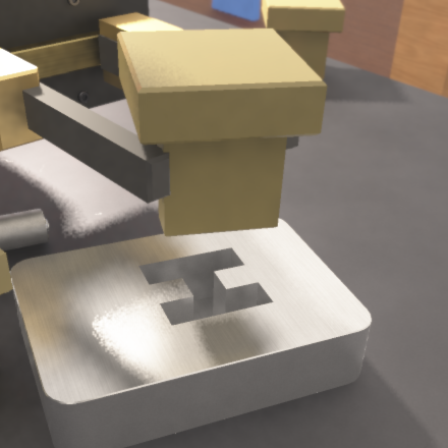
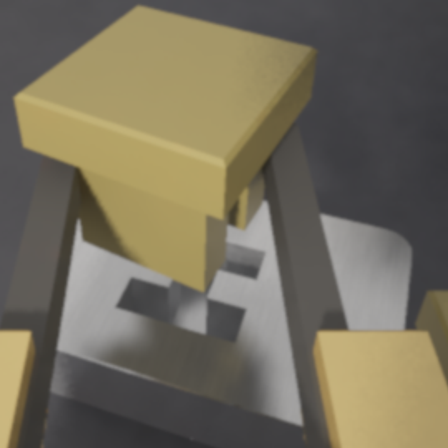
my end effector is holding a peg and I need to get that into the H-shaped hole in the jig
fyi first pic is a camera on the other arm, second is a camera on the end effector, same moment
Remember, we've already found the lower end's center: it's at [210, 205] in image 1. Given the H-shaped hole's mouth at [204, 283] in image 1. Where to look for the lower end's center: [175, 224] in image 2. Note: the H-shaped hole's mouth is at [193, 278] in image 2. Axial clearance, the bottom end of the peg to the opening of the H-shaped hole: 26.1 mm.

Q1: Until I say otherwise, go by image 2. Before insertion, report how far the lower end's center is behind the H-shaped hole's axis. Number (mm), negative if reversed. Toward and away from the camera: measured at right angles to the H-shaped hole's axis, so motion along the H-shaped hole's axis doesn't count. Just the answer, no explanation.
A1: -4
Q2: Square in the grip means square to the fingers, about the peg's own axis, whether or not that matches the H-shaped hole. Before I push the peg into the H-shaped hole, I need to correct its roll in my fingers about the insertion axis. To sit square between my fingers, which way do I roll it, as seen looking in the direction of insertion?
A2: Counterclockwise
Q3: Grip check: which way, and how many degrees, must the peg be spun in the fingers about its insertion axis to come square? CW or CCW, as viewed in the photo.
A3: CCW 29°
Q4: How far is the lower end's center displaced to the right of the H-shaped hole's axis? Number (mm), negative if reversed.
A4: -5
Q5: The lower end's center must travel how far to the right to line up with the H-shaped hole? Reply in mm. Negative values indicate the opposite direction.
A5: +5
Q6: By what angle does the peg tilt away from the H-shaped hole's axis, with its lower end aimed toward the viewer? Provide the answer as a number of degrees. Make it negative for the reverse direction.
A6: 0
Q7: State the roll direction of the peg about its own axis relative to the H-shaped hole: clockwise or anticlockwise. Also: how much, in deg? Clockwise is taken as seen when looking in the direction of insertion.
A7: clockwise, 10°
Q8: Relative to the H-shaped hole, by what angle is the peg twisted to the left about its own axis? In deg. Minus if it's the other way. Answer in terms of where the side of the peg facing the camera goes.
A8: +10
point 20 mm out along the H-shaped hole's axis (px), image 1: [204, 232]
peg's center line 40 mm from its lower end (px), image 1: [213, 80]
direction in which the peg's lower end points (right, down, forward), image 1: [-0.04, 0.78, 0.63]
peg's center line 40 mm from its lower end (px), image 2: [173, 96]
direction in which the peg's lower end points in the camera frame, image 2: [0.01, 0.78, 0.63]
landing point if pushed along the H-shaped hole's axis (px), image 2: [175, 288]
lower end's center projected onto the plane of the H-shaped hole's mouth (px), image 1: [208, 272]
